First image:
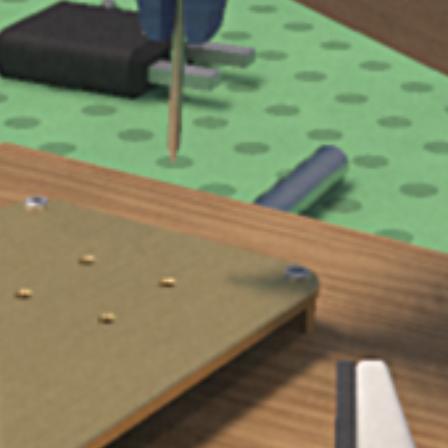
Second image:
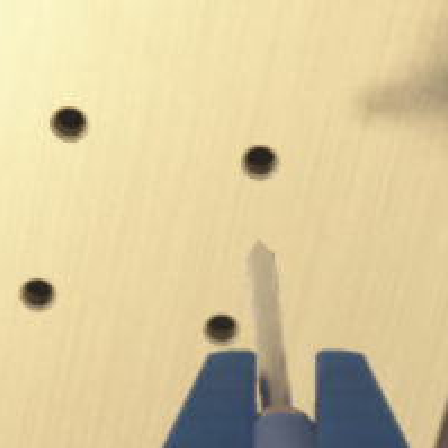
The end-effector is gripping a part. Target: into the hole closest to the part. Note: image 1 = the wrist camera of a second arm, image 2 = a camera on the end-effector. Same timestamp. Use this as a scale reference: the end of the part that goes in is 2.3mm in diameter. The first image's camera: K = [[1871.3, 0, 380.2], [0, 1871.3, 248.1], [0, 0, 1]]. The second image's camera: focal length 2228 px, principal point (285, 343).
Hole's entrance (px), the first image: (166, 283)
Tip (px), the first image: (172, 163)
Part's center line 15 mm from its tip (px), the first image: (177, 80)
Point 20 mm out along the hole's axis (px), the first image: (166, 176)
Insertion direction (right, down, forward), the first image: [-0.04, 0.92, 0.39]
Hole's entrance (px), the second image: (260, 162)
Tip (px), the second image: (259, 241)
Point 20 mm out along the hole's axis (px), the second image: (257, 261)
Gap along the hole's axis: 22 mm
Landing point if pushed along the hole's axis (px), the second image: (261, 136)
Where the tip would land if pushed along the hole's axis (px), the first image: (173, 277)

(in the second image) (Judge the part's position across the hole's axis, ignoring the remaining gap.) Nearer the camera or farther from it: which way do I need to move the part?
Farther from it.

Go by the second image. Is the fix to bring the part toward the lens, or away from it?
Away from the lens, 3 mm.

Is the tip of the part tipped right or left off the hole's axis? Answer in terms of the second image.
Left

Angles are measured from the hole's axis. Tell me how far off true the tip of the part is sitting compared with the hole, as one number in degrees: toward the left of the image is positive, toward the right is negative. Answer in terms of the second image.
3°

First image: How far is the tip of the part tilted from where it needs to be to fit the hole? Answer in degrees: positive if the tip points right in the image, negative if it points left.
-3°

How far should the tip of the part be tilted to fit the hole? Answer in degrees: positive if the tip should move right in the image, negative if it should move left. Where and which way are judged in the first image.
+3°

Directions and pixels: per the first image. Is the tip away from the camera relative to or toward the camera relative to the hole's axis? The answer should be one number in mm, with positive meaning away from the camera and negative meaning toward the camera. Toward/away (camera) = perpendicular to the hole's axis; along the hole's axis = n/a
2
